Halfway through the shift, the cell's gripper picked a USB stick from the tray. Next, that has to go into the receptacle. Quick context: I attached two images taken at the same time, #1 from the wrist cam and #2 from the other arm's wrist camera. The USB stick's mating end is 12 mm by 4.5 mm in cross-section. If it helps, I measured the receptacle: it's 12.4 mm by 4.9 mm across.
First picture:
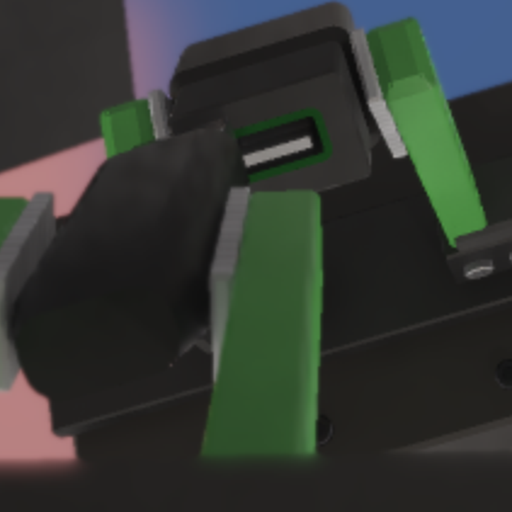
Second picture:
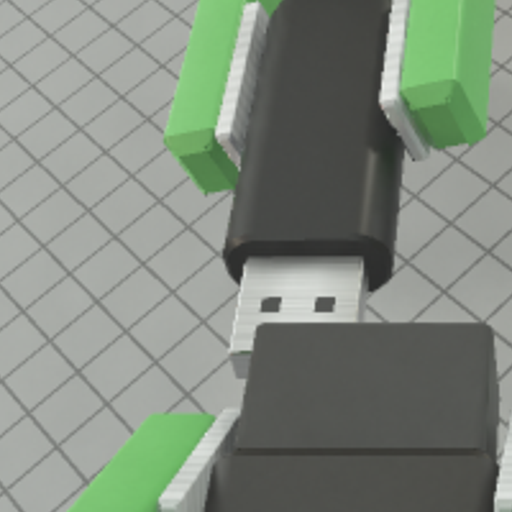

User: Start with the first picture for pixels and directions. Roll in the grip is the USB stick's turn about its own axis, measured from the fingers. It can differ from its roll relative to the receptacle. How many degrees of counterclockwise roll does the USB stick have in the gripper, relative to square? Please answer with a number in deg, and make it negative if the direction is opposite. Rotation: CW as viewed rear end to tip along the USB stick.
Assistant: +17
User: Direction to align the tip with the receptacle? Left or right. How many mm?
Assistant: Right, 10 mm
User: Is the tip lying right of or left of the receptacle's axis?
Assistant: Left
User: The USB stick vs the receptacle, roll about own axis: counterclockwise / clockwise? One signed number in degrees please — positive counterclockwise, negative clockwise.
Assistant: +1
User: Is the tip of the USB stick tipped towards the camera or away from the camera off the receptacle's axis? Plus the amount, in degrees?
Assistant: Away, 1°
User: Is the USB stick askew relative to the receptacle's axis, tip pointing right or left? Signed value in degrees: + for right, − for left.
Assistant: +2
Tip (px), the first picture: (186, 148)
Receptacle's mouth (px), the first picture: (269, 148)
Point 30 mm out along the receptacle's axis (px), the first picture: (255, 250)
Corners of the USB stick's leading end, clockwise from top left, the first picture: (132, 145), (228, 115), (240, 151), (144, 180)
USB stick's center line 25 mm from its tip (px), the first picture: (152, 223)
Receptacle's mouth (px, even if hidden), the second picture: (382, 361)
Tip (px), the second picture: (293, 366)
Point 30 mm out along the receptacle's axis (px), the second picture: (409, 121)
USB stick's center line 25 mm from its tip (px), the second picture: (321, 172)
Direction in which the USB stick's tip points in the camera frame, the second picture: [0.02, 0.72, -0.69]
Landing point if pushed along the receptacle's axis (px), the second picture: (291, 380)
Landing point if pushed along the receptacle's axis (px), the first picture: (188, 143)
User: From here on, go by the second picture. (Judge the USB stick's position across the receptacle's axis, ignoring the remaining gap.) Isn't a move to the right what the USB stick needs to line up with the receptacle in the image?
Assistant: Yes
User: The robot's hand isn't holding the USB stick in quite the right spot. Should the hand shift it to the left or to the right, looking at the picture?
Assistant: It should shift it to the right.
